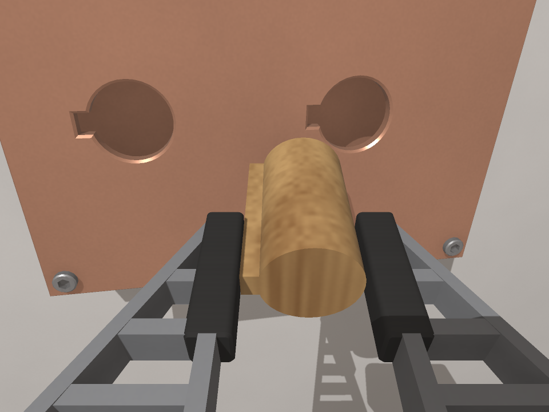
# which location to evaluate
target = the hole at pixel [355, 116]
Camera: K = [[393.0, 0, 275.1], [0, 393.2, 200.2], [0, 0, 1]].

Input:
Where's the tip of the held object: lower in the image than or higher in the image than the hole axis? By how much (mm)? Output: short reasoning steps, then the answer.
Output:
Tip at (301, 171), hole at (355, 116)
Gap along the axis ≈ 10.3 mm
Pushed straight in, it lands at (292, 156)
Its miss has a component of 36.9 px down in the image
Scale that way ≈ 3.69 px/mm
Offset = 36.9 / 3.69 = 10.0 mm
Answer: 10.0 mm lower
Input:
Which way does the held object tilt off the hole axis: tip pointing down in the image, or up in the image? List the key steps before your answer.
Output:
Tip at (301, 171)
30 mm back along its center line: (309, 266)
If it were straight, that would be at (340, 239)
The difference has a component of 27.6 px down in the image
At about 4.62 px/mm, that's 27.6 / 4.62 = 6.0 mm
Its back end leans asin(6.0 / 30) = 12° that way, so its tip points up in the image
Answer: Up
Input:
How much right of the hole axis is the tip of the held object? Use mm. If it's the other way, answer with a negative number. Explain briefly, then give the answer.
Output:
Tip at (301, 171), hole at (355, 116)
Gap along the axis ≈ 10.3 mm
Pushed straight in, it lands at (292, 156)
Its miss has a component of 60.9 px left
Scale that way ≈ 3.71 px/mm
Offset = 60.9 / 3.71 = 16.4 mm
Answer: -16.4
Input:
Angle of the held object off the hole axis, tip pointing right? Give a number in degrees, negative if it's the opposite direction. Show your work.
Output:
Tip at (301, 171)
30 mm back along its center line: (309, 266)
If it were straight, that would be at (340, 239)
The difference has a component of 27.1 px left
At about 5.44 px/mm, that's 27.1 / 5.44 = 5.0 mm
Its back end leans asin(5.0 / 30) = 10° that way, so its tip points right
Answer: 10
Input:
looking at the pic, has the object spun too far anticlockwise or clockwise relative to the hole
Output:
anticlockwise
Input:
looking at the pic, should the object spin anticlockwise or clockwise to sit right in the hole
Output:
clockwise
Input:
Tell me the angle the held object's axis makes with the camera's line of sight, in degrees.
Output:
35
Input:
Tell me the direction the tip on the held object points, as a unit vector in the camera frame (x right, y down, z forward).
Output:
[0.00, -0.63, 0.77]
